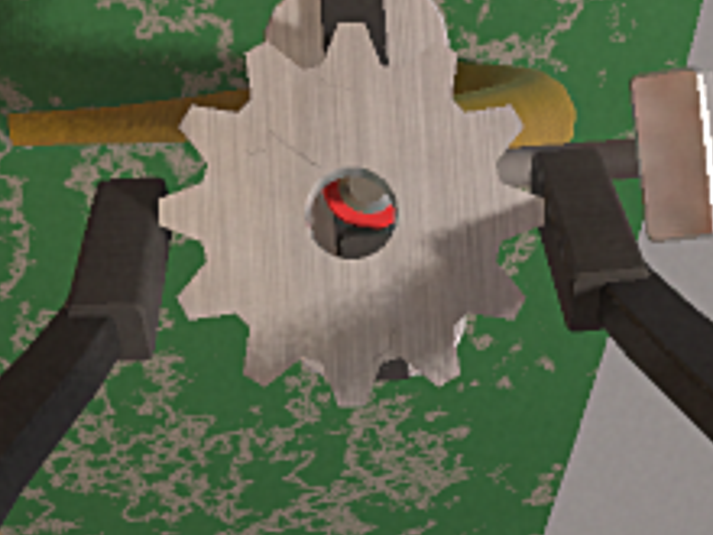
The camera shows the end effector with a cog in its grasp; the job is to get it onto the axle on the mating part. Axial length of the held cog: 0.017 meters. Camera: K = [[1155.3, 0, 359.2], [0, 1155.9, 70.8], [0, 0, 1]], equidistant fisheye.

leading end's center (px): (352, 218)
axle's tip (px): (368, 183)
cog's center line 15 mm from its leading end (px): (351, 213)
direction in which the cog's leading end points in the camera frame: [0.00, 0.17, 0.99]
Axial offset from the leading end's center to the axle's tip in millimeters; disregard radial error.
Unclear when looking along the axis: probably 9 to 30 mm. A look from the side would settle it.
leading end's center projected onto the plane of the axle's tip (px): (354, 212)
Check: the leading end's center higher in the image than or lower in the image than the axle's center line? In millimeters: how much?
lower, 5.0 mm
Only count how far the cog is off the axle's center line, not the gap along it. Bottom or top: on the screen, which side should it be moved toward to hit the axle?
top
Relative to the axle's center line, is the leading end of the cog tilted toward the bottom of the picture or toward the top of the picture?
down
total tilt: 5°
